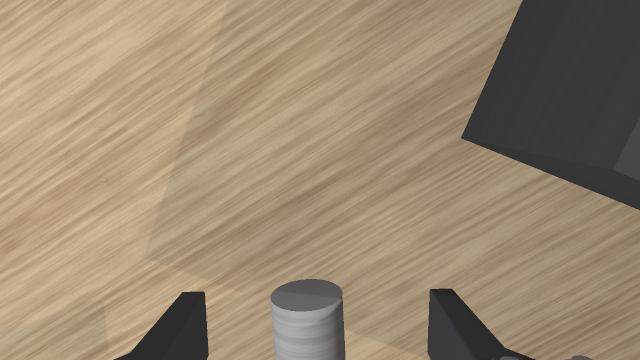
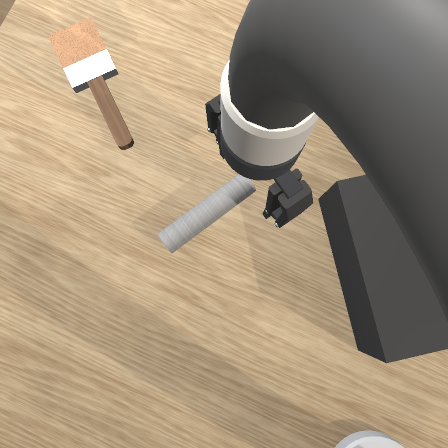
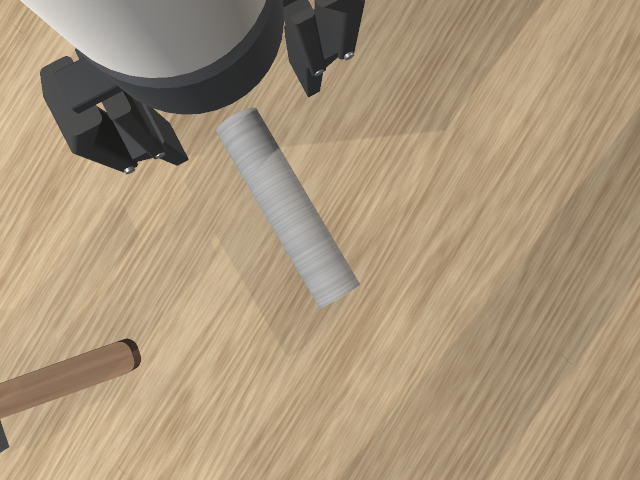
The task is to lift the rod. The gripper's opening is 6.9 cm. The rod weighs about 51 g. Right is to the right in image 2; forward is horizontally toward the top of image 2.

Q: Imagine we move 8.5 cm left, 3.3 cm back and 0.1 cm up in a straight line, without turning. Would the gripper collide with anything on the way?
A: No.
